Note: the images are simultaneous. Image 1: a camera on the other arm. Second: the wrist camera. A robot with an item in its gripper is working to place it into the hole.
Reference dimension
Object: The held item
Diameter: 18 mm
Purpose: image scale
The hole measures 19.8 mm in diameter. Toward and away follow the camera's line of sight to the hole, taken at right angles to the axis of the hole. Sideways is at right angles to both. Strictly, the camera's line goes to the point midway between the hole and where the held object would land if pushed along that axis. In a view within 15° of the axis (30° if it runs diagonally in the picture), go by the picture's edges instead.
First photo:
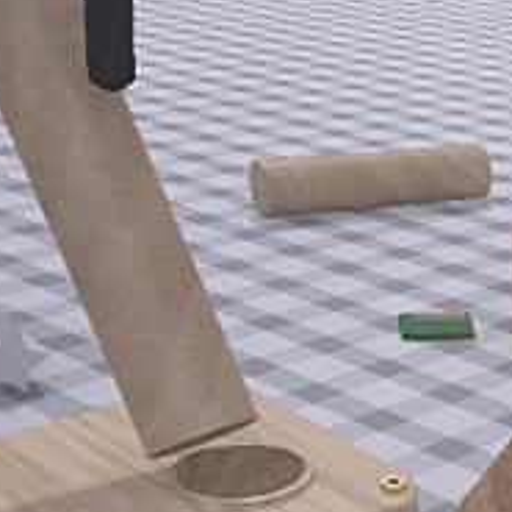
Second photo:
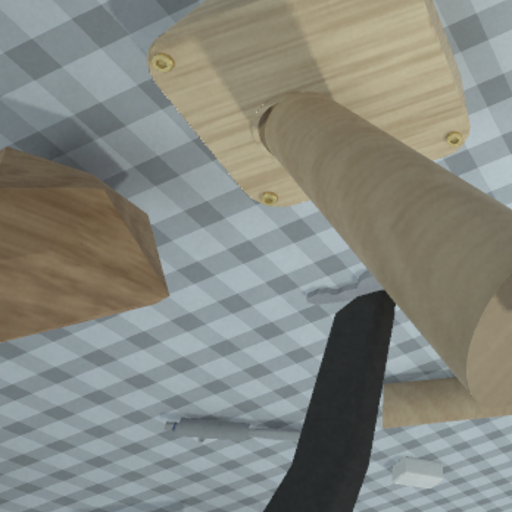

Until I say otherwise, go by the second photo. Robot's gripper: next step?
Swing the item's back end 21.6° to the left and 25.9° further from the camera, pivoting on its tip. Move the item 0.8 mm to the left and 5.5 mm further from the camera. Then guide it straight in.
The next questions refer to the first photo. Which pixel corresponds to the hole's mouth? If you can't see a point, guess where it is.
(241,470)
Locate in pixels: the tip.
(204,438)
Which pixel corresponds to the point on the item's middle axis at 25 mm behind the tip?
(142,291)
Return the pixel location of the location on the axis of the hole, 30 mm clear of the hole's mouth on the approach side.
(227,291)
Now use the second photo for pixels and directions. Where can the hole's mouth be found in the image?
(301,134)
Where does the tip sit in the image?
(306,129)
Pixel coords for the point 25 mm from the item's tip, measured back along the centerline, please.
(348,164)
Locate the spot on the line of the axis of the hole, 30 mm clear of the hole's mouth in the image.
(266,223)
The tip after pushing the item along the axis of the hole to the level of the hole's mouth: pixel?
(311,117)
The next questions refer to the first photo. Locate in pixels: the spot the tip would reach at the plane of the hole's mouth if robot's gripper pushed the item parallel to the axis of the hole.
(207,467)
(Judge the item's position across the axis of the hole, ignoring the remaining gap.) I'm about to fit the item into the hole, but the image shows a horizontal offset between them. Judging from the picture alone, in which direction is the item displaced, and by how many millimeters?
Left, 5.1 mm.
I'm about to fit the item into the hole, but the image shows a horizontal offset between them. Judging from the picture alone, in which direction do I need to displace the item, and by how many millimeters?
Right, 5.1 mm.
